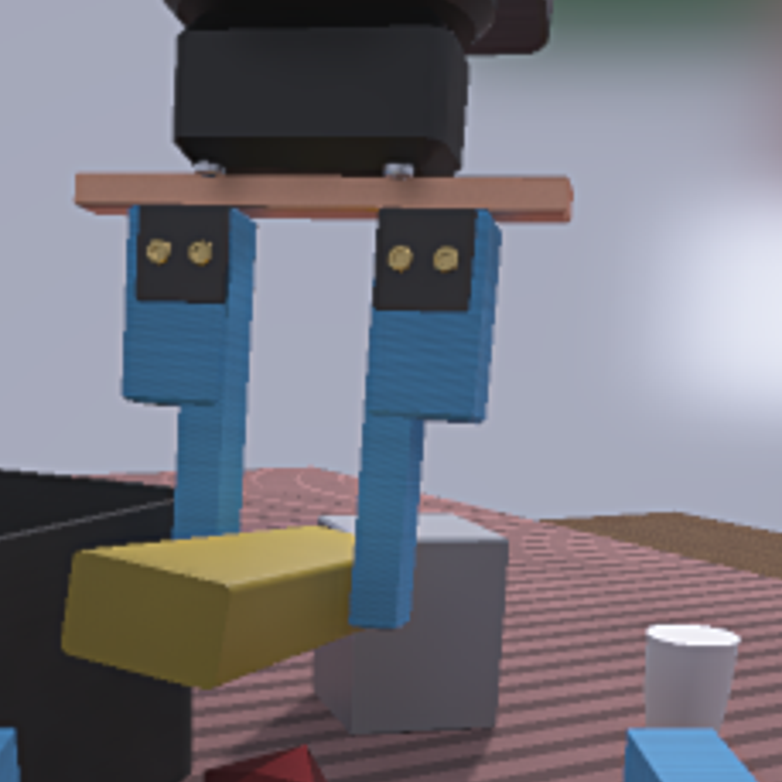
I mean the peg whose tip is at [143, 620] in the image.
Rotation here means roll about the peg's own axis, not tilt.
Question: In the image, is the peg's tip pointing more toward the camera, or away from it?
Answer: toward

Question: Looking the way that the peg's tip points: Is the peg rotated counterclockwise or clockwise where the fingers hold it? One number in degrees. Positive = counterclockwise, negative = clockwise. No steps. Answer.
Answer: 7

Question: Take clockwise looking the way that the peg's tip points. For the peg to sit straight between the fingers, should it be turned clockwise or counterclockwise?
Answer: clockwise

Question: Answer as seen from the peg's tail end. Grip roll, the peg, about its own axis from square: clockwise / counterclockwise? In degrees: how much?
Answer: counterclockwise, 7 degrees

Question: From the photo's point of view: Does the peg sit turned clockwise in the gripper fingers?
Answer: yes
